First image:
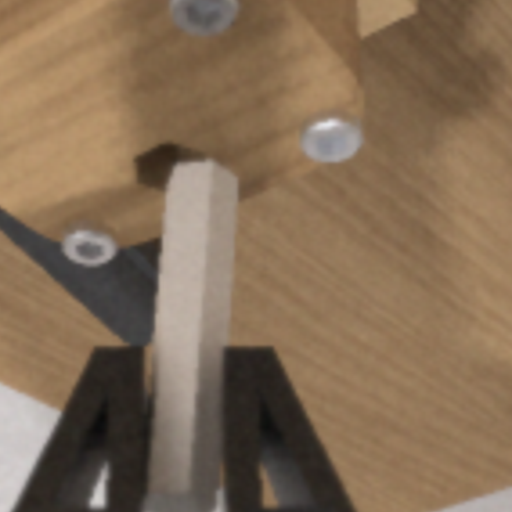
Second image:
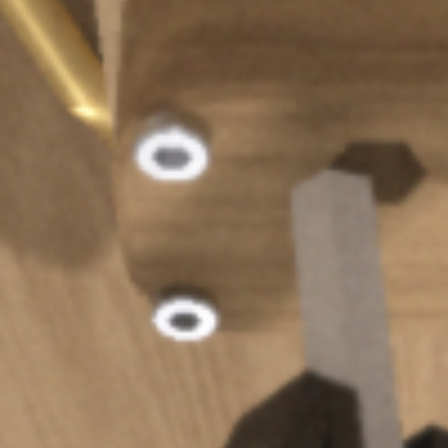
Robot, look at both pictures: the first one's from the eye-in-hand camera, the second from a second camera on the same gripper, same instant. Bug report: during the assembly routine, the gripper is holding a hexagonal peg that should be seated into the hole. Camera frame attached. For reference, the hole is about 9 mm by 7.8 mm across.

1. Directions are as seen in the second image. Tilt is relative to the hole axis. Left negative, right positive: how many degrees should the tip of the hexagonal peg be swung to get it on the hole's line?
3.4°
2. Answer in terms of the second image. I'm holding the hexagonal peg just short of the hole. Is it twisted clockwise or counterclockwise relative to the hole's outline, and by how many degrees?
Clockwise, 20.6 degrees.
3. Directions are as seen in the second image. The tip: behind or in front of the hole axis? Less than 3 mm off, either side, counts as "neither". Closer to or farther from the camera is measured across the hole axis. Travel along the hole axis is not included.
neither
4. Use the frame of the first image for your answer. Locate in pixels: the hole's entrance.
(172, 170)
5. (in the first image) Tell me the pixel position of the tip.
(202, 182)
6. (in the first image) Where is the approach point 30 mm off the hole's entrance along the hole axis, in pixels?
(168, 419)
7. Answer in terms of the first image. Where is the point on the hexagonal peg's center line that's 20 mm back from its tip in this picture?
(190, 348)
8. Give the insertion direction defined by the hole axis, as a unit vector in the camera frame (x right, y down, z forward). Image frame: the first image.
[0.01, -0.90, 0.45]
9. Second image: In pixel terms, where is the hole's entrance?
(375, 174)
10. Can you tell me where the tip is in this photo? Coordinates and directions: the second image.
(332, 198)
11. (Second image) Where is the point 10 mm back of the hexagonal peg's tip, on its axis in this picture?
(342, 294)
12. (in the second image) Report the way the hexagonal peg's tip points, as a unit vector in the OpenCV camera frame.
[-0.09, -0.88, 0.47]
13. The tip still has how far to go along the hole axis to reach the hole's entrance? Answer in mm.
3 mm
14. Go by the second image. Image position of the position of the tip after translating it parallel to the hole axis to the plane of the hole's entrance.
(332, 171)
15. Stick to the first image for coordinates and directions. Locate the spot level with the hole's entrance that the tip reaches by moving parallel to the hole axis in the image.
(202, 159)
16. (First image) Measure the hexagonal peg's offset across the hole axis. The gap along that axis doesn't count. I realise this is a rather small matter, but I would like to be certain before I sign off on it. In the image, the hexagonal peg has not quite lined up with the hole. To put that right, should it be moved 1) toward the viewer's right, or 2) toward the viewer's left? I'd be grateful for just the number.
2
